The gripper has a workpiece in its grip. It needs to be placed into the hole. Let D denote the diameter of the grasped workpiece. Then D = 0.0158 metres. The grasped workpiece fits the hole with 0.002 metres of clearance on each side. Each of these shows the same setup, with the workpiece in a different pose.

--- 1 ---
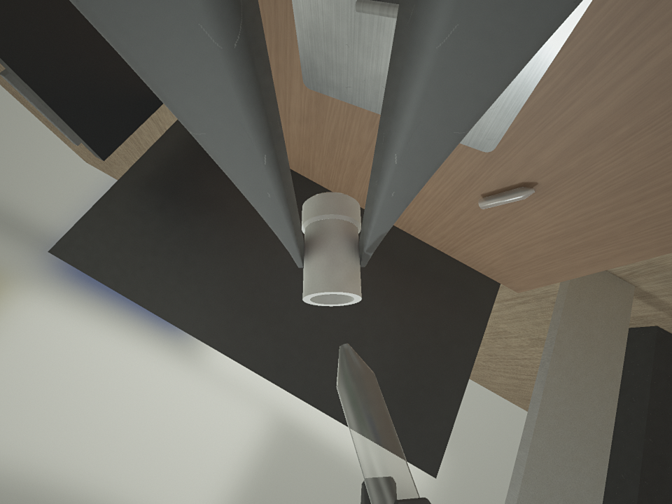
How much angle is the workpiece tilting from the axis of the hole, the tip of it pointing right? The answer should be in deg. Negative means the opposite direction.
-17.1
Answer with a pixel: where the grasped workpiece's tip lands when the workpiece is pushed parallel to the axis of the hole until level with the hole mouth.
(342, 299)
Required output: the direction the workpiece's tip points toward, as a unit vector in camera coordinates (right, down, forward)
[-0.31, -0.80, 0.51]
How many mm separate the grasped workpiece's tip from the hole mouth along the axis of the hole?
19.7 mm

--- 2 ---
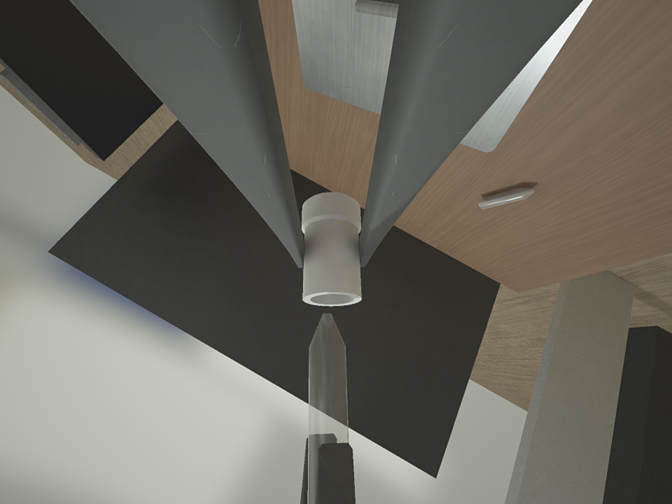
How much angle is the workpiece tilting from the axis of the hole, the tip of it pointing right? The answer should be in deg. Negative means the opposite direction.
-0.5
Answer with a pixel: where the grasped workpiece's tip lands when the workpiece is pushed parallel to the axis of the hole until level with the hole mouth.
(326, 301)
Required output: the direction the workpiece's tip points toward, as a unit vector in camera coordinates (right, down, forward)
[-0.02, -0.93, 0.36]
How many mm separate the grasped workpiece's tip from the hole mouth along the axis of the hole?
5.5 mm
